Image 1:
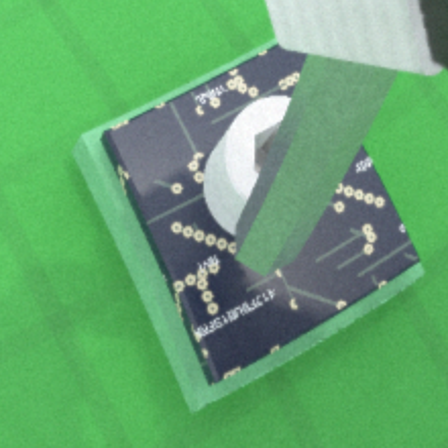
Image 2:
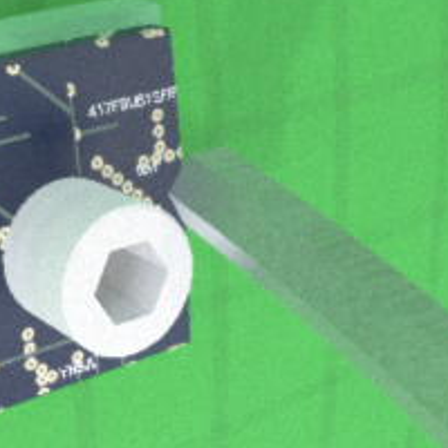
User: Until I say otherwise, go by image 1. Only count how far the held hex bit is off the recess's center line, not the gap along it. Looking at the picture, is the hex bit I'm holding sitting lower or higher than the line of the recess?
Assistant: lower
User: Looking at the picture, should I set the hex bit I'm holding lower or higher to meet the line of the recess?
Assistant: higher
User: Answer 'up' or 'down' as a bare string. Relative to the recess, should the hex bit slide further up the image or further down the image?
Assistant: up
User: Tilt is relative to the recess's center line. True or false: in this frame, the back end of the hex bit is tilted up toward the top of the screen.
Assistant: True
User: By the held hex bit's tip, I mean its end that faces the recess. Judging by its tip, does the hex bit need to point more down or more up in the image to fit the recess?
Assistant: up
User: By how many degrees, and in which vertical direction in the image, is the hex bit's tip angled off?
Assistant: 12° down
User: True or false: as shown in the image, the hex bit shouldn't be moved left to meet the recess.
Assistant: True
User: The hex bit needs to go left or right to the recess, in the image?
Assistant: Right
